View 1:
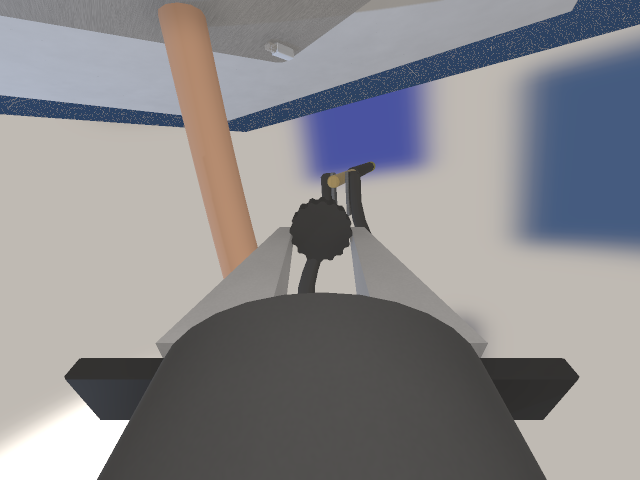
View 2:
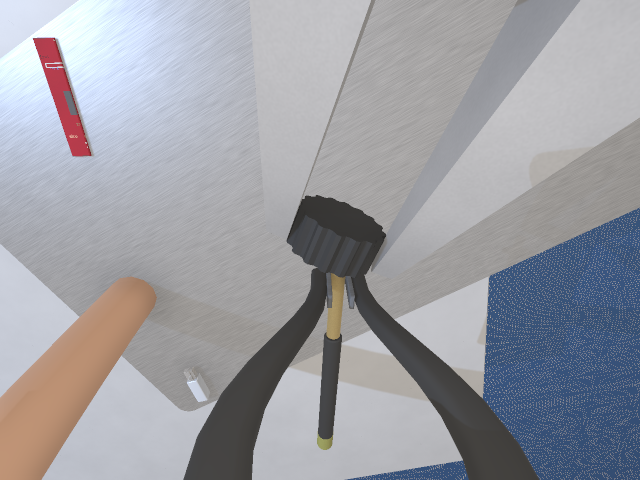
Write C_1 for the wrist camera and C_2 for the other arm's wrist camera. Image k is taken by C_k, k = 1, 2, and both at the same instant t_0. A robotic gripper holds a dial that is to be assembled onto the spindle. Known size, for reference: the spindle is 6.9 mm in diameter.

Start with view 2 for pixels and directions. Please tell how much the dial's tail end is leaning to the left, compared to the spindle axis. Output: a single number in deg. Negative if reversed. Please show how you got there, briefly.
Leading end at (328, 250)
10 mm back along its center line: (339, 226)
If it were straight, that would be at (330, 224)
The difference has a component of 9.1 px to the right
At about 2.9 px/mm, that's 9.1 / 2.9 = 3.1 mm
Its tail end leans asin(3.1 / 10) = 18° that way, so its leading end points to the left
So: -18
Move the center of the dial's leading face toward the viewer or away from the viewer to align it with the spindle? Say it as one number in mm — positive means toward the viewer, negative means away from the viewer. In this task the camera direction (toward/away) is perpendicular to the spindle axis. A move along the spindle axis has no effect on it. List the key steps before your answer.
View 2: leading end at (328, 250), spindle at (340, 244)
View 1: leading end at (321, 225), spindle at (332, 182)
Let g be the gap along the axis, d the offset away from view 2's camera, and s the offset to the right in view 2
s ≈ -4.4 mm
In view 2 it looks -2.3 mm out along the axis: 0.89 g + 0.45 d + 0.01 s = -2.3
In view 1 it looks 19.5 mm across the axis (down is positive): -0.93 d + 0.37 s = 19.5
Solving: g = 9.0 mm, d = -22.7 mm
So: -22.7
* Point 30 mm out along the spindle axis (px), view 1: (314, 189)
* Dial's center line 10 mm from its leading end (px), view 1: (321, 230)
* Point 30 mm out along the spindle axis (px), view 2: (345, 176)
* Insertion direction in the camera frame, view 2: [-0.04, 0.90, 0.44]
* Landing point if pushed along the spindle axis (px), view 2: (327, 271)
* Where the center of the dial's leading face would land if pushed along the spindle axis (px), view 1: (326, 221)
